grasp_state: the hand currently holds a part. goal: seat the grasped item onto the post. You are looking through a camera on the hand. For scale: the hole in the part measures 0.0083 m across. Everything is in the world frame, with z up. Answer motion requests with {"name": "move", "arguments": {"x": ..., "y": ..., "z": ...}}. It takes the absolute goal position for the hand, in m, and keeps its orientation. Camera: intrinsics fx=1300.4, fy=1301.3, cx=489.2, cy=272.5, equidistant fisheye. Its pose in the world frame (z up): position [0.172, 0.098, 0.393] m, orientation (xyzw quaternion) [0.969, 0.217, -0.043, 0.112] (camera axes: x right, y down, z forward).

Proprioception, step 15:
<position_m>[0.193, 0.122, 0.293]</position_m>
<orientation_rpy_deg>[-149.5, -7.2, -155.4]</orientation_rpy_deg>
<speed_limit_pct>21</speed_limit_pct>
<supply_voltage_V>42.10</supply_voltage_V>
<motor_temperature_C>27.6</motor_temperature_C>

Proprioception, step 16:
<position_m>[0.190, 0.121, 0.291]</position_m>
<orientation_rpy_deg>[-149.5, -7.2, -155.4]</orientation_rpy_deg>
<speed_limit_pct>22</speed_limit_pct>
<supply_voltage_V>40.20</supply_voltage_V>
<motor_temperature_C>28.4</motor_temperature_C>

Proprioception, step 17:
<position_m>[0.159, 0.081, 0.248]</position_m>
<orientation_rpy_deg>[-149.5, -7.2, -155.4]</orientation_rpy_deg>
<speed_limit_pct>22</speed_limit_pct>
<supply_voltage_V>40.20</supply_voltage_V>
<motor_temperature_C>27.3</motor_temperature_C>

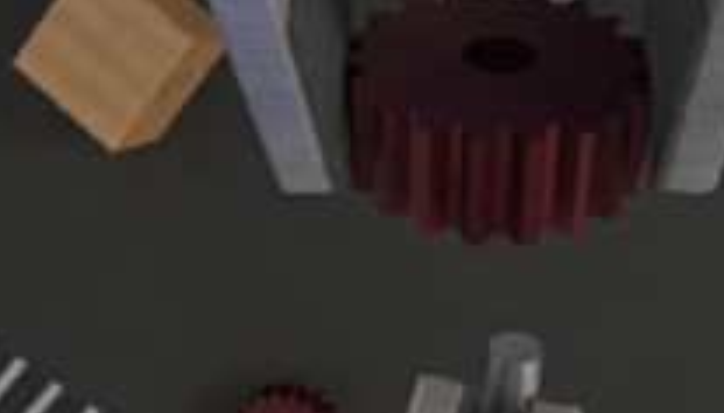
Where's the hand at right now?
[0.159, 0.081, 0.248]
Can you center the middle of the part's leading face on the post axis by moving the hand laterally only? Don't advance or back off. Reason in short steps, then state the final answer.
Now at [0.159, 0.081, 0.248]
Move by [0.005, 0.002, -0.001]
x: 0.159 + 0.005 = 0.164
y: 0.081 + 0.002 = 0.083
z: 0.248 - 0.001 = 0.247
=> {"name": "move", "arguments": {"x": 0.164, "y": 0.083, "z": 0.247}}
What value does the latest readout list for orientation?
[-149.5, -7.2, -155.4]
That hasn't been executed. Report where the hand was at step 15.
[0.193, 0.122, 0.293]
